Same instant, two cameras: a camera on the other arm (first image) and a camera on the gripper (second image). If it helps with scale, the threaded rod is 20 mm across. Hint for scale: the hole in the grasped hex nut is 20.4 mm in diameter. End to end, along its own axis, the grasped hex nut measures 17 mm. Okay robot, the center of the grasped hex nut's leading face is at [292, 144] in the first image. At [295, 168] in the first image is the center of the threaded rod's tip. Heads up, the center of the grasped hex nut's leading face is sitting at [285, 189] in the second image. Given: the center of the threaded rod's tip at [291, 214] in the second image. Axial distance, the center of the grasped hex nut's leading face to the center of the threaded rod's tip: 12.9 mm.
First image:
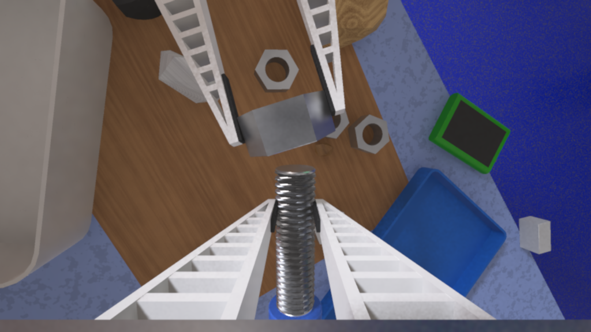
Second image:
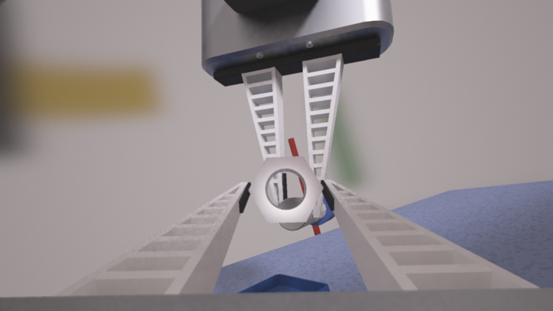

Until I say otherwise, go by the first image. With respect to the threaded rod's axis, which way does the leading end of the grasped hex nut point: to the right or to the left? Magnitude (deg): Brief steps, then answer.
Leading end at [292, 144]
10 mm back along its center line: [285, 120]
If it were straight, that would be at [292, 119]
The difference has a component of 7.2 px to the left
At about 2.46 px/mm, that's 7.2 / 2.46 = 2.9 mm
Its rear end leans asin(2.9 / 10) = 17° that way, so its leading end points to the right
Final answer: Right, 17°

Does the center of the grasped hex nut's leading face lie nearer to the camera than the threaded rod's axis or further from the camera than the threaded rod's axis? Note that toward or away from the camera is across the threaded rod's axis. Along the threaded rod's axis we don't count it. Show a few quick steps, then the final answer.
The first image: leading end at [292, 144], threaded rod at [295, 168]
The second image: leading end at [285, 189], threaded rod at [291, 214]
Let g be the gap along the axis, d the offset away from the first image's camera, and s the offset to the right in the first image
s ≈ -1.1 mm
In the first image it looks 9.8 mm out along the axis: 0.98 g + 0.2 d = 9.8
In the second image it looks -13.5 mm across the axis (down is positive): 0.98 d - 0.19 s = -13.5
Solving: g = 12.9 mm, d = -14.0 mm
Final answer: Nearer
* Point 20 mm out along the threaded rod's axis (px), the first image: [295, 125]
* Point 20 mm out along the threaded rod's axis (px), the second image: [280, 216]
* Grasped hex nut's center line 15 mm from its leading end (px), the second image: [285, 189]
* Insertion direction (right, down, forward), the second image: [0.33, 0.15, 0.93]
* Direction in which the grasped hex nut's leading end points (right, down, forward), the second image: [0.04, 0.16, 0.99]
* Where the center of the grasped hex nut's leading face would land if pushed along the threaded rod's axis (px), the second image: [292, 190]
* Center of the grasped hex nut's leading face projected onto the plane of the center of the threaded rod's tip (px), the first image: [292, 174]

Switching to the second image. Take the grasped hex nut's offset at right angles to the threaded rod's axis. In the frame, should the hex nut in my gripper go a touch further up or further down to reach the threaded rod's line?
down

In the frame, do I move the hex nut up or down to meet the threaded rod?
down
